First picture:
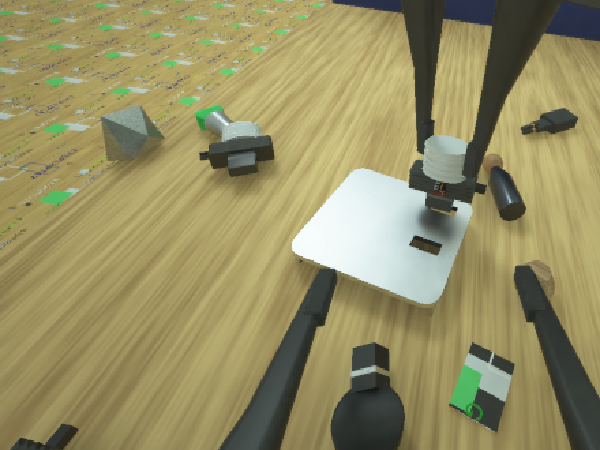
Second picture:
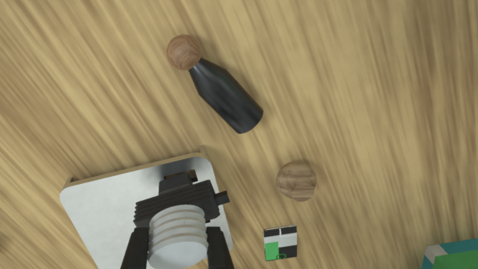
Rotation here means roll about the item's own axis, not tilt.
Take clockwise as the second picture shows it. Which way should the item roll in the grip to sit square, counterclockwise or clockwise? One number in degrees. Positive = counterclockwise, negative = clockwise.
-20

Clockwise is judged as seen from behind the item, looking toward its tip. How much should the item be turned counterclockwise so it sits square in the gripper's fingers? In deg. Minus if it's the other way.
-20

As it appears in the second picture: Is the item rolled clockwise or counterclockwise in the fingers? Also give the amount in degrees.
20° counterclockwise

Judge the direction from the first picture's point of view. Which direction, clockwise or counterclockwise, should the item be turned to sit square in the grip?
clockwise
